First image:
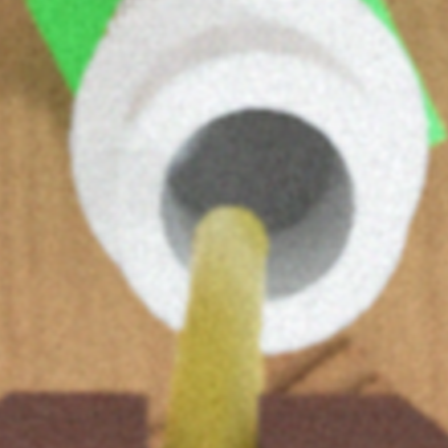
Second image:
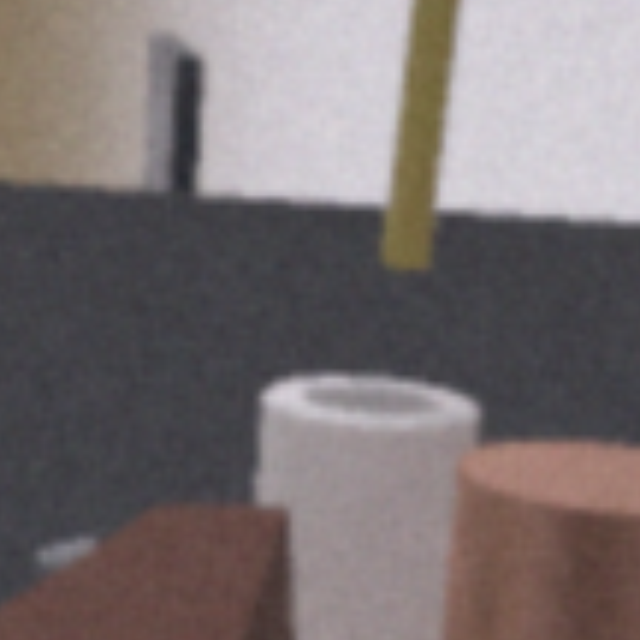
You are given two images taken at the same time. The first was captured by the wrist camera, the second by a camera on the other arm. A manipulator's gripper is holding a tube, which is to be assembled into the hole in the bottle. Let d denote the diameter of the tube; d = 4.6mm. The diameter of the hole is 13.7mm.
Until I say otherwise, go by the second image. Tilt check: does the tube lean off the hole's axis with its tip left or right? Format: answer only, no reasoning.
left

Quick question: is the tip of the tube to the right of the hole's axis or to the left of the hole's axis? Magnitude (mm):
right, 2.1 mm
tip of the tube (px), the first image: [230, 242]
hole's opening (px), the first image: [258, 206]
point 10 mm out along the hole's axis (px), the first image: [261, 227]
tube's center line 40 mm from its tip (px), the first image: [214, 416]
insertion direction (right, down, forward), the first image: [-0.01, -0.27, 0.96]
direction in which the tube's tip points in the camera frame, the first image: [0.02, -0.32, 0.95]
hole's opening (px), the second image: [372, 399]
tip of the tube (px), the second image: [404, 266]
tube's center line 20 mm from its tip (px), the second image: [430, 47]
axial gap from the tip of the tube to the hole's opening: 12.9 mm
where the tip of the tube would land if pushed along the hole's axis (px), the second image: [394, 401]
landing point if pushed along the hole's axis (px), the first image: [227, 213]

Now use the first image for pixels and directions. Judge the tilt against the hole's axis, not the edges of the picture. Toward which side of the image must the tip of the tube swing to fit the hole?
Left
